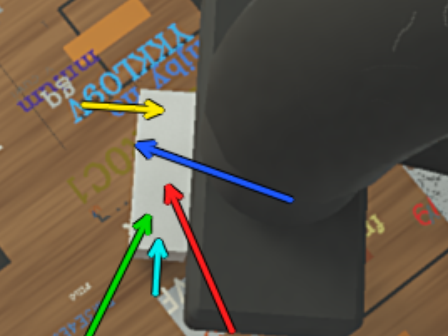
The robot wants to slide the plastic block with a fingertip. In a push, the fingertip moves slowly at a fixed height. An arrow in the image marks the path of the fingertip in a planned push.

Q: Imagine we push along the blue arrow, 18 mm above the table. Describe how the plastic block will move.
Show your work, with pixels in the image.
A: The push goes from (290, 199) to (138, 145).
In the image, it goes mostly left.
The center of mass is at (162, 175).
The push's line passes above the center of mass.
Pushing left, above the center of mass, turns it counterclockwise.
Answer: It slides, and turns counterclockwise by about 30° (seen from above).
